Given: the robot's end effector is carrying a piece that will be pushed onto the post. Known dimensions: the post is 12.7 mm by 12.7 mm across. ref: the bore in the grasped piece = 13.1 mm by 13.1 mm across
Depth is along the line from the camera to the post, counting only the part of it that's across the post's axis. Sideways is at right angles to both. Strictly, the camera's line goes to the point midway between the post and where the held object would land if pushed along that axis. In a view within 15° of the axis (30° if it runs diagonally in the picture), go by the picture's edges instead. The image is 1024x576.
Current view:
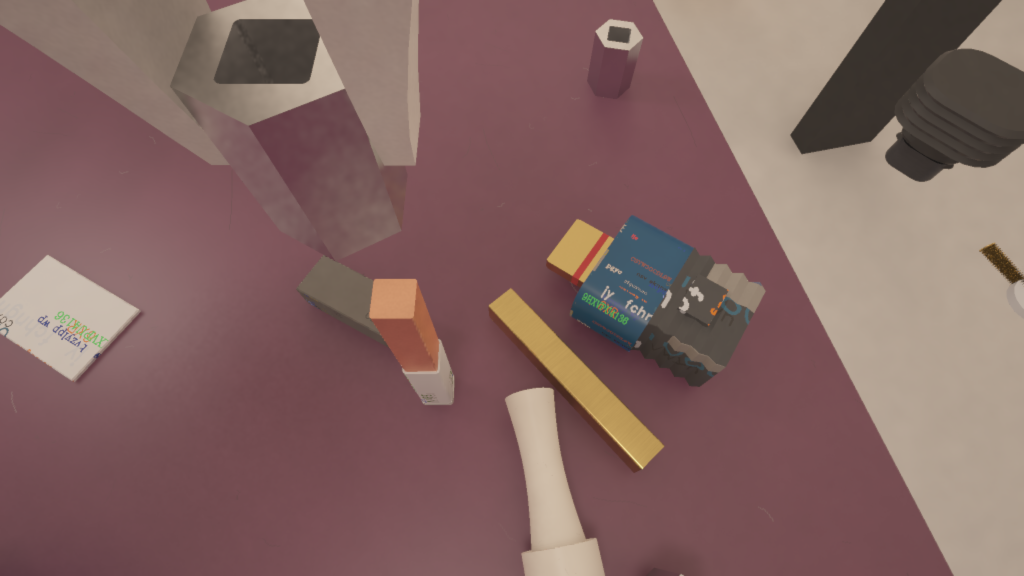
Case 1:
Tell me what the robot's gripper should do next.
It's lined up and straight, so guide it straight on.
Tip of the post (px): (393, 298)
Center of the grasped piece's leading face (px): (346, 202)
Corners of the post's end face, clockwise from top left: (374, 278), (417, 278), (413, 318), (368, 318)
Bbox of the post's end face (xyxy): [368, 278, 417, 318]
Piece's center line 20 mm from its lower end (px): (311, 132)
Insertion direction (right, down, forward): [0.00, 0.42, 0.91]
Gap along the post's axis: 46.6 mm
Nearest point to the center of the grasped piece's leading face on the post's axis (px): (346, 202)
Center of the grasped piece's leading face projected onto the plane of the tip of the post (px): (393, 298)
